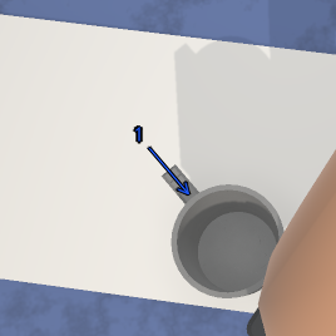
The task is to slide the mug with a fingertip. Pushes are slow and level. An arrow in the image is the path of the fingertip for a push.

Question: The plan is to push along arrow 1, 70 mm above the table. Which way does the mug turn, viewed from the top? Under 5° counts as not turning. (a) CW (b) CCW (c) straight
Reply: c
